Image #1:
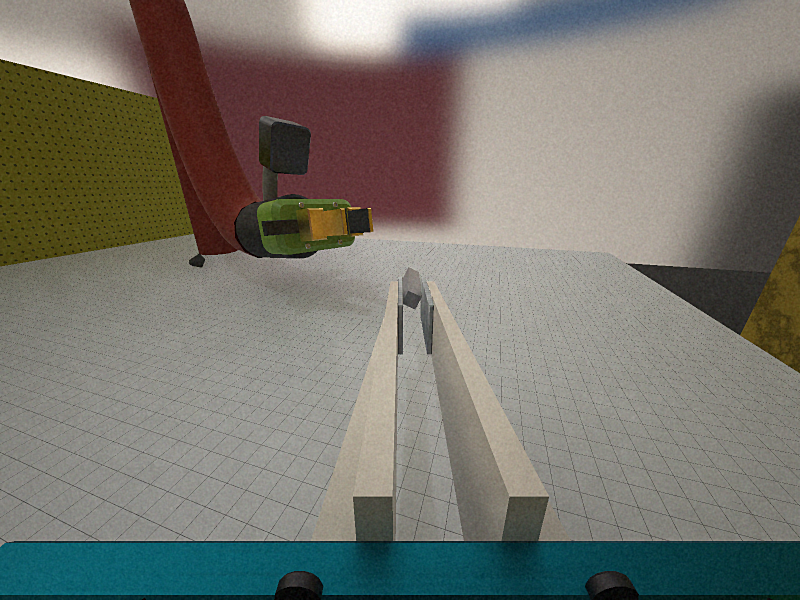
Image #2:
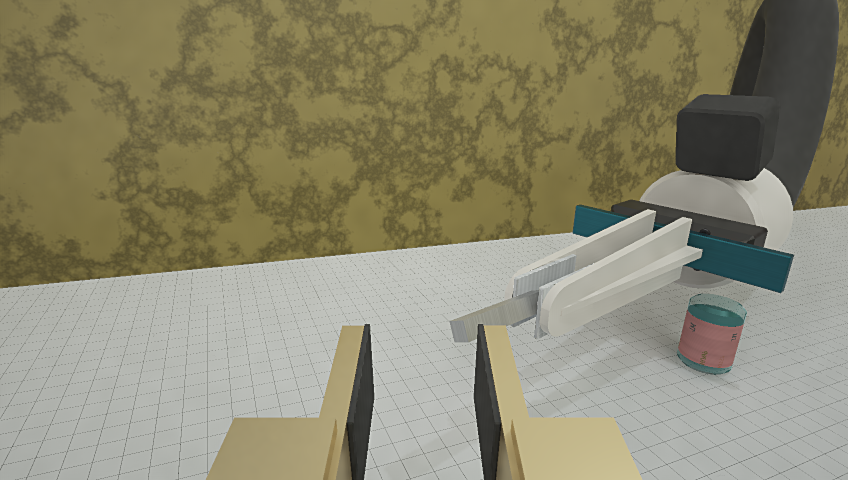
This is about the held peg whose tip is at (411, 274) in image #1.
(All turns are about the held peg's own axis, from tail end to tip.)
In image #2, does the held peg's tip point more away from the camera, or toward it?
Toward
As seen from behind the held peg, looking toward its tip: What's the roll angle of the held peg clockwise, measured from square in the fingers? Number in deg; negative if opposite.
+25
